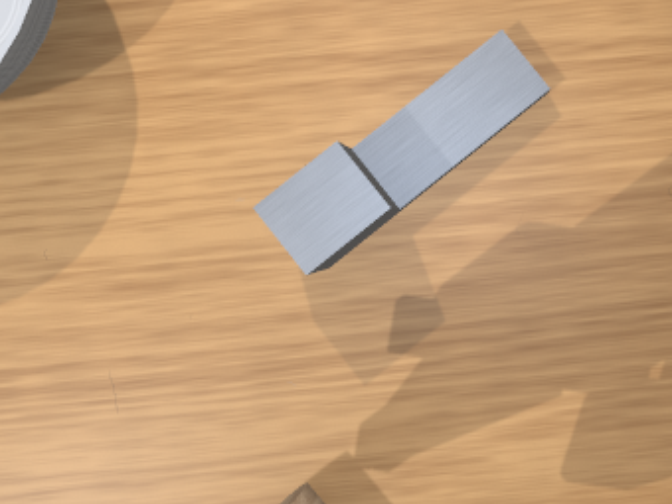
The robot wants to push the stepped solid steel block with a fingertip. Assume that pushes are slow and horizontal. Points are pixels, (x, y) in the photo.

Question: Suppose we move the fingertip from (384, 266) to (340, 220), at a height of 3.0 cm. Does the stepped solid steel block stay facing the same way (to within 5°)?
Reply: No
